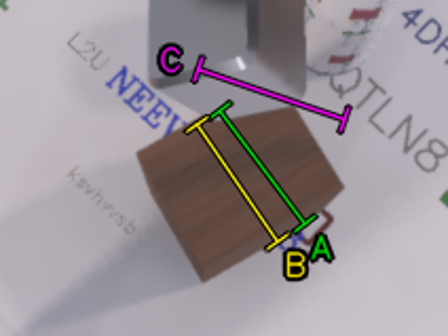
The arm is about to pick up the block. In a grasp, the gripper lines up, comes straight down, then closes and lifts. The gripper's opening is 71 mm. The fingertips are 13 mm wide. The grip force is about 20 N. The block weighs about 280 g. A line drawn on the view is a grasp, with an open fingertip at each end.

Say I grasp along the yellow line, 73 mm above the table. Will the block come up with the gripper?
Yes.
